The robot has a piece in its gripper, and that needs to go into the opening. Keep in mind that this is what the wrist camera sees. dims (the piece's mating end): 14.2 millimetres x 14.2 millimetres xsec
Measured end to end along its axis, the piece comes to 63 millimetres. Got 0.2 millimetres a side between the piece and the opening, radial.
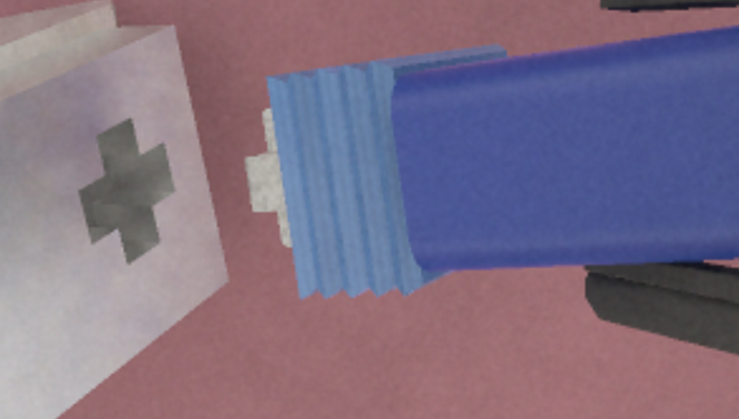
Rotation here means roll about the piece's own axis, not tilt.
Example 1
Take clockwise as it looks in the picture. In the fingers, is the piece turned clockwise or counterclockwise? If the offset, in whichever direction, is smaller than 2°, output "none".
Counterclockwise
